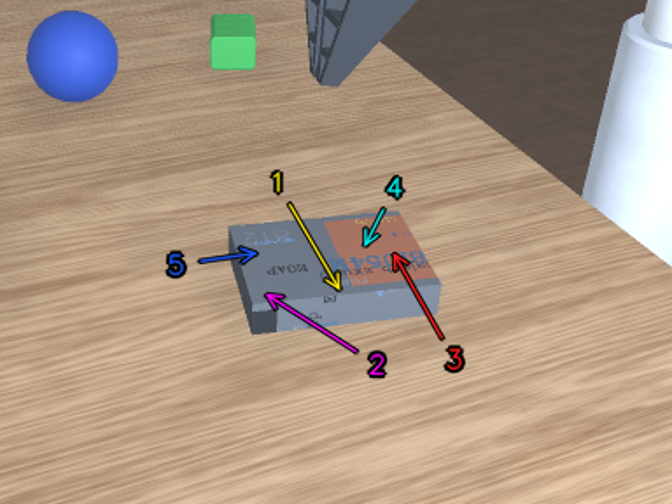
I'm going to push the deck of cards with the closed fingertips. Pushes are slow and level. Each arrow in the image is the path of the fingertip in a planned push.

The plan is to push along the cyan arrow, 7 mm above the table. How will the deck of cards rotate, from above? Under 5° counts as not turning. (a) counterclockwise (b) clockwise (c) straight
b
